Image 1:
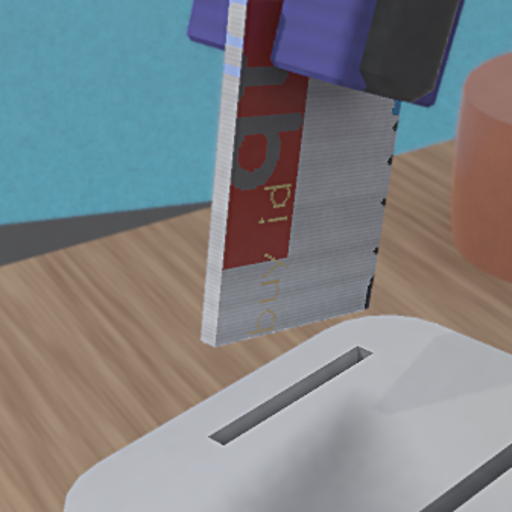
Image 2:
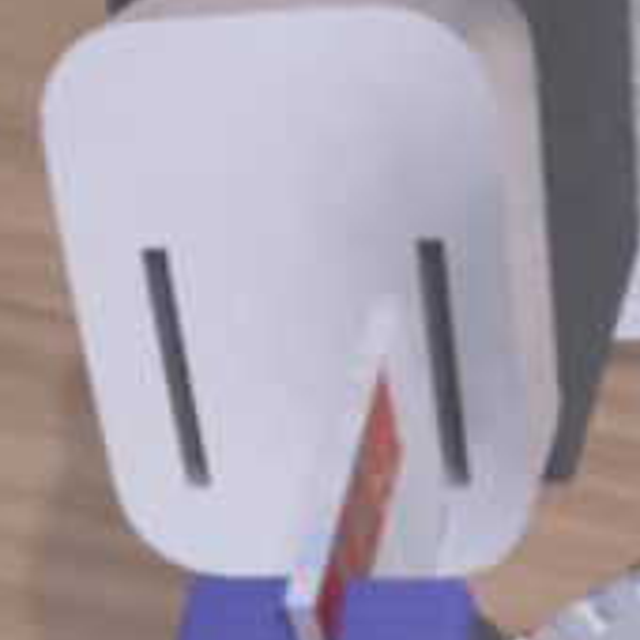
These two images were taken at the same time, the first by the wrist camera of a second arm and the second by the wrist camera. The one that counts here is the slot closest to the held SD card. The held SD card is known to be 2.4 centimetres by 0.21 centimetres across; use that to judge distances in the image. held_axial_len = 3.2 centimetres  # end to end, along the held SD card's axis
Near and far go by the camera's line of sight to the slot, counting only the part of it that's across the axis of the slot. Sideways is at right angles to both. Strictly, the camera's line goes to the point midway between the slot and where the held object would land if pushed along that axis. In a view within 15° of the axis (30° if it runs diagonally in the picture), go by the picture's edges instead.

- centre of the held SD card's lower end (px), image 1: (289, 324)
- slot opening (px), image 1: (293, 393)
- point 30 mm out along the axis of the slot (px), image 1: (282, 129)
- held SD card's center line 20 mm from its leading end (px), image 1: (313, 130)
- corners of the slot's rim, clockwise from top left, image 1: (207, 436), (357, 345), (373, 353), (223, 445)
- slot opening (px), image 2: (443, 367)
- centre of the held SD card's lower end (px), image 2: (413, 409)
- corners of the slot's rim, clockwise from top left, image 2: (414, 238), (444, 238), (471, 487), (444, 487)
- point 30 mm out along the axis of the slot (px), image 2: (358, 555)
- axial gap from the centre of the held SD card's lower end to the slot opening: 9.3 mm
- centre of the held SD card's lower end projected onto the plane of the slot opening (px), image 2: (436, 359)
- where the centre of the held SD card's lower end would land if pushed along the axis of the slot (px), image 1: (292, 397)
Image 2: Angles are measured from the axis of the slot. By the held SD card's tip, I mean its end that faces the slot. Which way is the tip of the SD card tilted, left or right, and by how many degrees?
Left, 7.2 degrees
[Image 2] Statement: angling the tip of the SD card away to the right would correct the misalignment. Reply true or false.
true
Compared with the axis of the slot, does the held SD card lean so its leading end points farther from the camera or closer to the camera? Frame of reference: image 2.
closer
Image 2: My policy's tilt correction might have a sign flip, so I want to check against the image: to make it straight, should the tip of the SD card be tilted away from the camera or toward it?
The tip should be tilted away from the camera.
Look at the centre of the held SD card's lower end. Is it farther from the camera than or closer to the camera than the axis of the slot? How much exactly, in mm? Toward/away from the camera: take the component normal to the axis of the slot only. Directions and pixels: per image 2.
closer, 0.4 mm
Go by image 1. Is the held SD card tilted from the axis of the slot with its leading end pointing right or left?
left
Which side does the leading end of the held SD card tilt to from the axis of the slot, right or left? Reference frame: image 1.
left
